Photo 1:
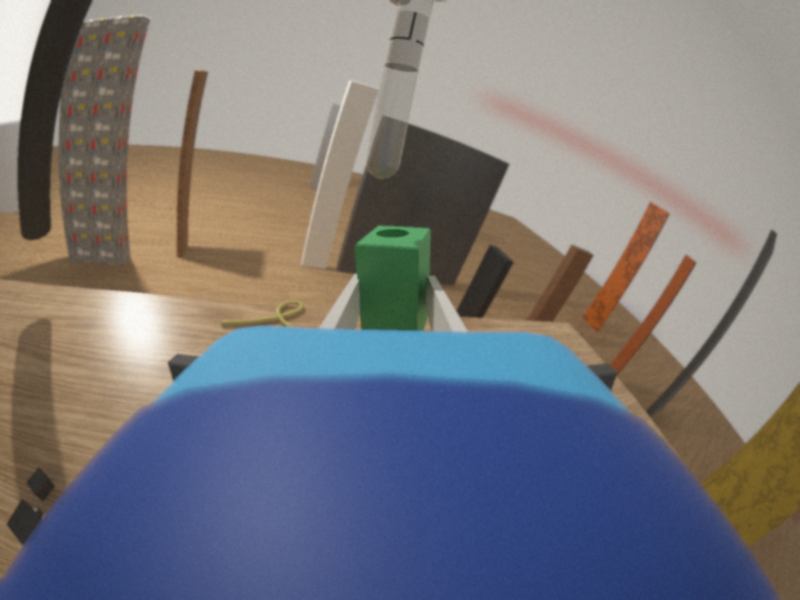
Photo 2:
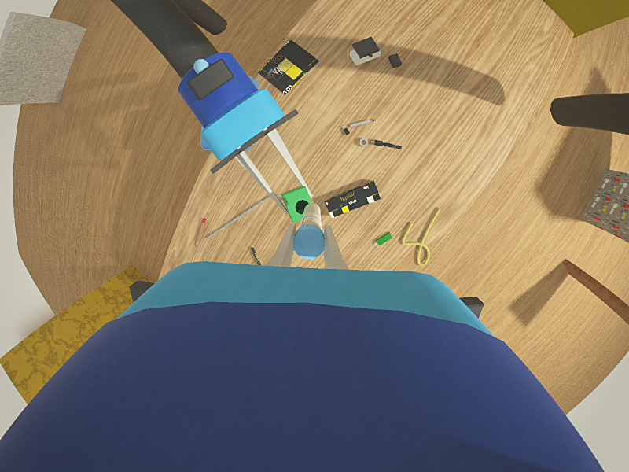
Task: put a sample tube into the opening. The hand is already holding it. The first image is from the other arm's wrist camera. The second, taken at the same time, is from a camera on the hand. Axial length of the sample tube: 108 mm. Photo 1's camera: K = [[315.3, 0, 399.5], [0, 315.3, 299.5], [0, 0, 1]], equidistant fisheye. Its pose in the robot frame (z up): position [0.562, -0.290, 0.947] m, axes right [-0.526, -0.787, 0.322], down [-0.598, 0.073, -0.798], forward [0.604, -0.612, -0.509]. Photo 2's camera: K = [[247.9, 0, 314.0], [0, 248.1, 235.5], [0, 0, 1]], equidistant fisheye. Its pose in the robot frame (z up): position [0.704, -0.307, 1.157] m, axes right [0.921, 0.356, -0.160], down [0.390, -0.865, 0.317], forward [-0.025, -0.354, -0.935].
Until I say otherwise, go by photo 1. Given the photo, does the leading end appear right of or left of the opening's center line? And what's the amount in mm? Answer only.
left, 5.4 mm
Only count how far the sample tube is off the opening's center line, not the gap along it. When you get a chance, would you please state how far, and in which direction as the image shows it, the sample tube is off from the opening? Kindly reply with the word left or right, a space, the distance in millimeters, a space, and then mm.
left 5.4 mm
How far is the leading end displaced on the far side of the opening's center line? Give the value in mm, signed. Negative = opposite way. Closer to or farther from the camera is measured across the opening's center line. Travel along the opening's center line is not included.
4.1
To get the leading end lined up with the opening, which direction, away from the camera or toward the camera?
toward
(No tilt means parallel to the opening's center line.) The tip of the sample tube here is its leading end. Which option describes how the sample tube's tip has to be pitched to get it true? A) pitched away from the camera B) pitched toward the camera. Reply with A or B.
B
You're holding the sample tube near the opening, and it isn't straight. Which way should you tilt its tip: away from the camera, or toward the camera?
toward
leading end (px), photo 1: [380, 177]
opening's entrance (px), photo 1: [392, 233]
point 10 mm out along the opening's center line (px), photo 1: [392, 212]
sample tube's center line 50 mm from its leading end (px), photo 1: [399, 74]
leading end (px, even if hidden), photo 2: [312, 209]
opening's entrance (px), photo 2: [302, 207]
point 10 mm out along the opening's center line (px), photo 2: [303, 208]
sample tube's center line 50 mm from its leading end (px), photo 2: [311, 221]
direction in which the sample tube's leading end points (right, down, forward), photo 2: [0.01, -0.29, 0.96]
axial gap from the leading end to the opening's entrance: 26.2 mm
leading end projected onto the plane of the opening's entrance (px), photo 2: [308, 207]
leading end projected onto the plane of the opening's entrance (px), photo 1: [381, 231]
